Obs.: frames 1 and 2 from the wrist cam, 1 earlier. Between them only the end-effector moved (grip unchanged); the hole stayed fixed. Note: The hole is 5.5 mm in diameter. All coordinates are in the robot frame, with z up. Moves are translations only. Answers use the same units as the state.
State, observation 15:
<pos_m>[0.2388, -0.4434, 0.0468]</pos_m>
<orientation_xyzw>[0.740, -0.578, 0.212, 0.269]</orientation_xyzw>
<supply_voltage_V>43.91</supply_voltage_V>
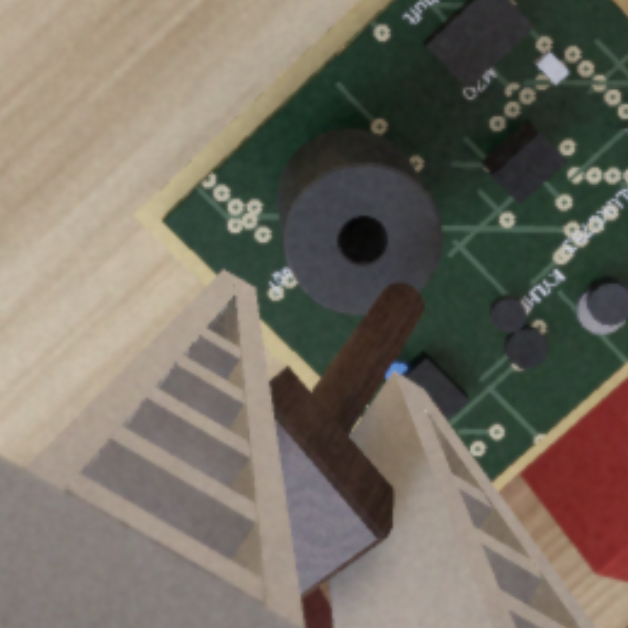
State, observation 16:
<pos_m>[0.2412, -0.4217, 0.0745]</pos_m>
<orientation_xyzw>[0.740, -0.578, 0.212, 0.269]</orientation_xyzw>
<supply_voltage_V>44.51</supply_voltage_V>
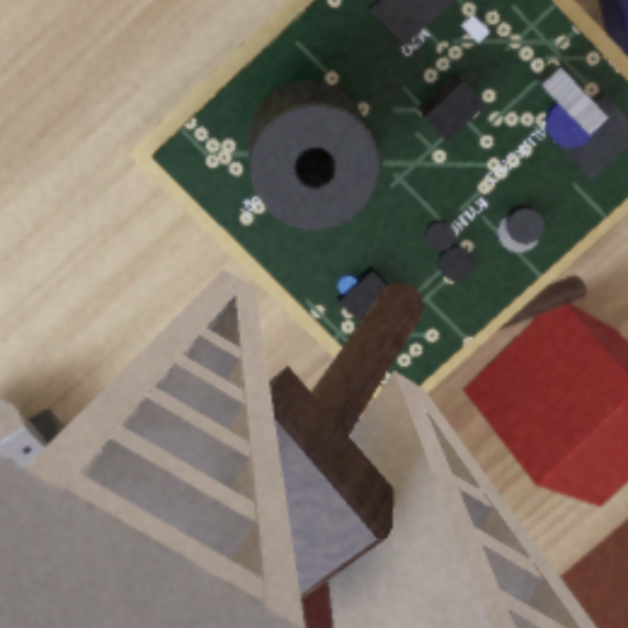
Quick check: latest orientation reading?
[0.740, -0.578, 0.212, 0.269]
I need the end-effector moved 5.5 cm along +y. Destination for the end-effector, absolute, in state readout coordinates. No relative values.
[0.2412, -0.3667, 0.0745]
